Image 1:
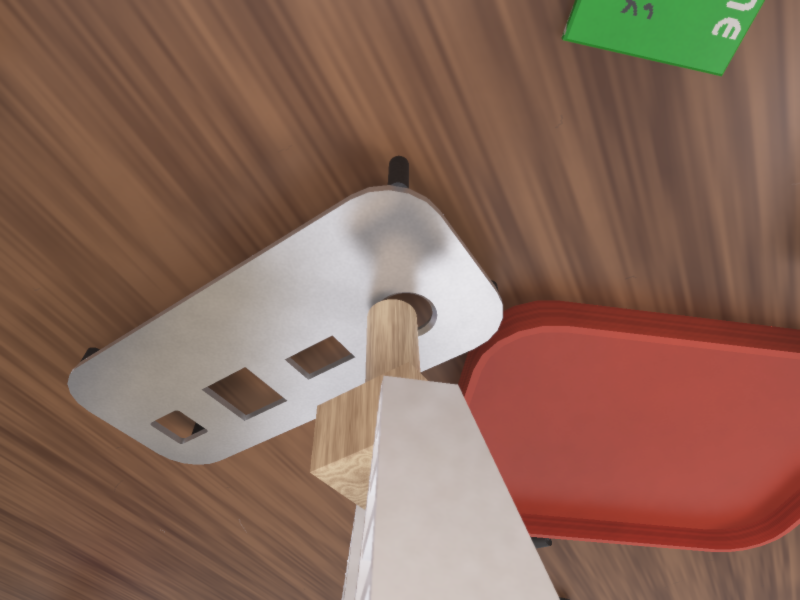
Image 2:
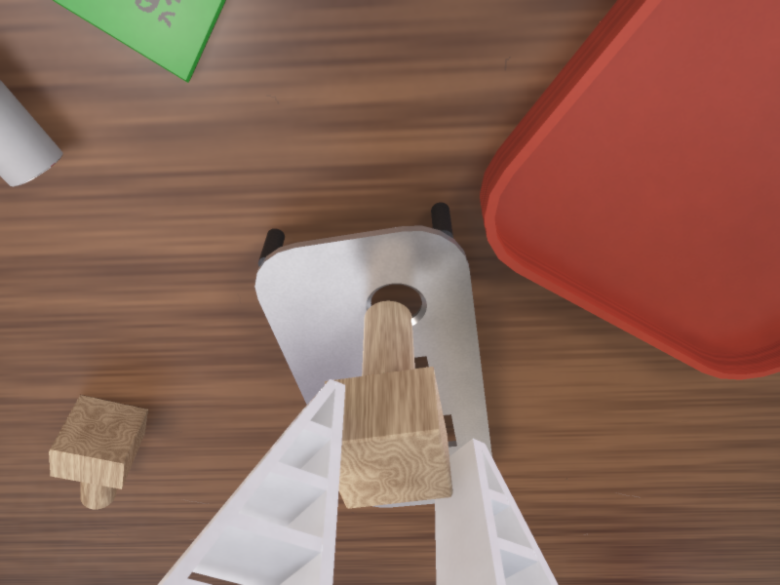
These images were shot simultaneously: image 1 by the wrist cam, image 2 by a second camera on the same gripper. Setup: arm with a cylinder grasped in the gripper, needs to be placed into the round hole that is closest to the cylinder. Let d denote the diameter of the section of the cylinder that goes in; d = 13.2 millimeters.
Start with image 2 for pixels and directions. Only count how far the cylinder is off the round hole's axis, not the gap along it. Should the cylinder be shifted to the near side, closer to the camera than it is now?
Yes
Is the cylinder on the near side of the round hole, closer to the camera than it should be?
No
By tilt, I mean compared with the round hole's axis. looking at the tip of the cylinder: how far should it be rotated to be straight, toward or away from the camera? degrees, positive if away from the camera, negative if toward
-2°
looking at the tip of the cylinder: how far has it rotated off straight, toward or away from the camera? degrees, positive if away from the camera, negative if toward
+2°
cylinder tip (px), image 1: [391, 318]
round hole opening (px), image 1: [406, 316]
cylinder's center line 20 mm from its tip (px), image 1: [393, 374]
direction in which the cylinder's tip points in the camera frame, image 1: [-0.03, -0.66, 0.75]
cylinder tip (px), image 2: [388, 319]
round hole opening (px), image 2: [396, 306]
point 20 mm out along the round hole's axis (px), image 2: [396, 360]
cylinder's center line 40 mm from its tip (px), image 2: [389, 439]
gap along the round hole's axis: 1.8 mm
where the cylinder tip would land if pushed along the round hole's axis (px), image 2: [388, 314]
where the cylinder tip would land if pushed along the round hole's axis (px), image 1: [392, 313]
